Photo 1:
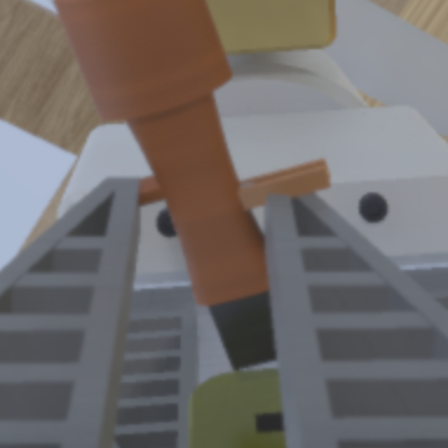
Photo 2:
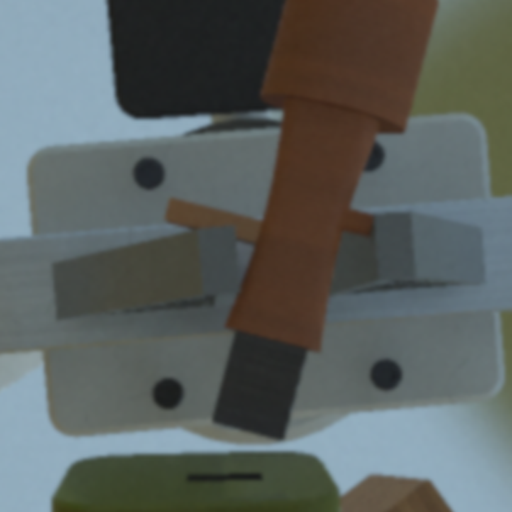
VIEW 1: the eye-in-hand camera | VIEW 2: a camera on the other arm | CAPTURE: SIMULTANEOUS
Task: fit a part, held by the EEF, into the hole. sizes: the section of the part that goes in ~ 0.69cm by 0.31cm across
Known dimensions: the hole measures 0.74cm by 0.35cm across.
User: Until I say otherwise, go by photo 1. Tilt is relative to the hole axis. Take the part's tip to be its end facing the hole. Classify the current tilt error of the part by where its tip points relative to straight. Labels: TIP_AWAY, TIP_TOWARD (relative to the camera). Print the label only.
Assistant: TIP_AWAY

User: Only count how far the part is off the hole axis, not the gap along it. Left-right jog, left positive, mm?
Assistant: -2.4 mm

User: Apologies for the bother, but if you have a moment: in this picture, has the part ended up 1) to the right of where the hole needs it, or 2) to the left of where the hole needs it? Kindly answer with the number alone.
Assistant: 2

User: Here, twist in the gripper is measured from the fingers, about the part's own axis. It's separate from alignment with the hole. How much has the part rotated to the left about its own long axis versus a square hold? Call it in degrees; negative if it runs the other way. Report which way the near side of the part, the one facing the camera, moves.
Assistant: +7

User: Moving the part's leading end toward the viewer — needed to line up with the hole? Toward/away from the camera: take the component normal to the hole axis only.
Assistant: yes

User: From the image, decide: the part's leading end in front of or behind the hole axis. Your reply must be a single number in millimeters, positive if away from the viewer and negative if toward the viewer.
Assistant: +4.0

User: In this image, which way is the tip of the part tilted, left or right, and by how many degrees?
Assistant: Right, 16 degrees

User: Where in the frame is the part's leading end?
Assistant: [265, 354]

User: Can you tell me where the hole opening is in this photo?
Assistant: [291, 420]

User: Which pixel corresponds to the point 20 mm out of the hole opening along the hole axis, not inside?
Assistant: [282, 234]

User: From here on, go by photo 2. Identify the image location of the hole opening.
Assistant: [224, 477]

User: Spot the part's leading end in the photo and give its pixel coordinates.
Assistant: [248, 431]

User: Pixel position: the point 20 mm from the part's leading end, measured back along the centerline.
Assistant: [302, 227]

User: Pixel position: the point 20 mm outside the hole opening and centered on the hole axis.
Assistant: [220, 273]

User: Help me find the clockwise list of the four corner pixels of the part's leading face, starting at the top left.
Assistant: [210, 422], [214, 422], [284, 441], [282, 441]

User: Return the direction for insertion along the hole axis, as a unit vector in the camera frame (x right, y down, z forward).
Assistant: [0.02, 1.00, 0.08]

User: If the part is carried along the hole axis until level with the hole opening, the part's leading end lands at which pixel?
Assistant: [248, 485]

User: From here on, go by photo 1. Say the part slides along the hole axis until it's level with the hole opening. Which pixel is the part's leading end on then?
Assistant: [267, 400]

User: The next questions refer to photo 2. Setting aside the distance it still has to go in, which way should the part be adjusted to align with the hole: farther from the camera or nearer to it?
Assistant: Farther
